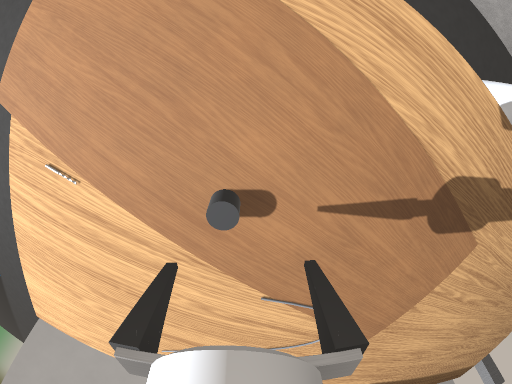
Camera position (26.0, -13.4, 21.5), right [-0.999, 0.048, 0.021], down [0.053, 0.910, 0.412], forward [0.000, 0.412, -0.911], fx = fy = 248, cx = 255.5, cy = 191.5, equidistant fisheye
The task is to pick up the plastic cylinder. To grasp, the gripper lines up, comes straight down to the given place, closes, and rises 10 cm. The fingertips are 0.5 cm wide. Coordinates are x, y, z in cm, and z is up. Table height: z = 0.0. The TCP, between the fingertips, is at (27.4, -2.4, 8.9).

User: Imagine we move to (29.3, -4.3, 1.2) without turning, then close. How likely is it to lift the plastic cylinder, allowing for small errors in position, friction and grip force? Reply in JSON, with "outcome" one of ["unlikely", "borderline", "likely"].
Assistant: {"outcome": "unlikely"}

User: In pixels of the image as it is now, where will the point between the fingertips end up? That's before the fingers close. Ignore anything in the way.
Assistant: (220, 192)
